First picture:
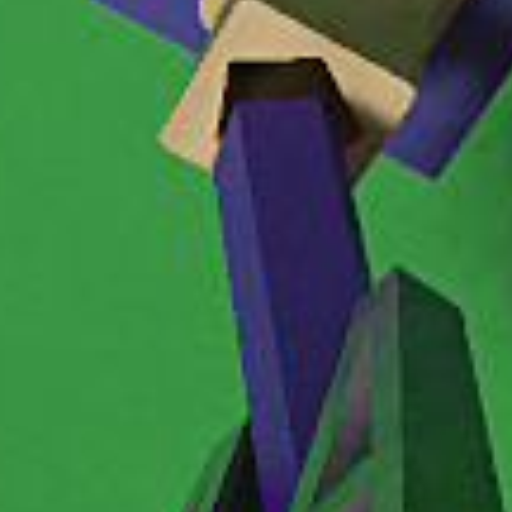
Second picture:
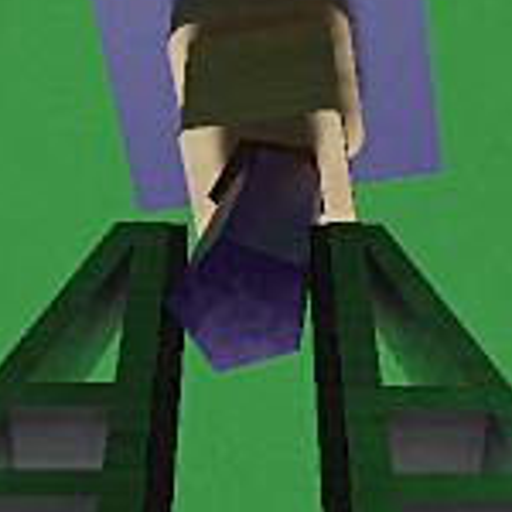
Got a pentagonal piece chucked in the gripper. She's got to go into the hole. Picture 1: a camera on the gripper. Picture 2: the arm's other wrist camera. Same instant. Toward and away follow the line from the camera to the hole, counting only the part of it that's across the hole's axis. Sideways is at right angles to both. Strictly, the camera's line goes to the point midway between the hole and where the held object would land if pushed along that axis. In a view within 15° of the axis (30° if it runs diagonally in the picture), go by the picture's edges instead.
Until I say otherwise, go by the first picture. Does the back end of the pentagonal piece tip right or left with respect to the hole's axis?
right
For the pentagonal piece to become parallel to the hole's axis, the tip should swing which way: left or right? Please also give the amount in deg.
20° right
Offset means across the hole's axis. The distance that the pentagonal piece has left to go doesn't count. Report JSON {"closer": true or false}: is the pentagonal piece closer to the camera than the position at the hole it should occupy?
{"closer": false}
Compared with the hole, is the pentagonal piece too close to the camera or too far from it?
Too far
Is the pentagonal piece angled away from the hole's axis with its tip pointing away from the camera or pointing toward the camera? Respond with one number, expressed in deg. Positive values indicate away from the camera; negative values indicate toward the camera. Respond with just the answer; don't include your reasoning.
-1
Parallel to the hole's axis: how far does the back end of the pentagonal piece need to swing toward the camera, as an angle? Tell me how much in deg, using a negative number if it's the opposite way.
1
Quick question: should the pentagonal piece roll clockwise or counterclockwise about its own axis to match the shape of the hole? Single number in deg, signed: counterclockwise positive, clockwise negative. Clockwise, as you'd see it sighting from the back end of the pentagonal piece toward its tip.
9
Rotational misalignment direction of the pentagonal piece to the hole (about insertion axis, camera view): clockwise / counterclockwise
clockwise
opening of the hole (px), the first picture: x=286, y=116
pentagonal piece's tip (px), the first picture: x=278, y=144
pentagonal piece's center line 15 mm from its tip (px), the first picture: x=302, y=272
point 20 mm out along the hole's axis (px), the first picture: x=229, y=257
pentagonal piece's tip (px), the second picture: x=275, y=199
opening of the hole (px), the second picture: x=269, y=188
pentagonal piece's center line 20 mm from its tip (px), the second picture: x=261, y=241
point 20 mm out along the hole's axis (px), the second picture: x=272, y=296
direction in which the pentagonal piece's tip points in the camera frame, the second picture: [0.09, -0.22, 0.97]
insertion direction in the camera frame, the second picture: [0.01, -0.53, 0.85]
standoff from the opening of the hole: 3.2 mm
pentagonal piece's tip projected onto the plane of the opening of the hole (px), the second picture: x=275, y=184
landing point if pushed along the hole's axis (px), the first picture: x=286, y=123
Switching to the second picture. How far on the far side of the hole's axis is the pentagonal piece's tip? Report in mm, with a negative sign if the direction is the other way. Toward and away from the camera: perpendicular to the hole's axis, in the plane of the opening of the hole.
-0.4
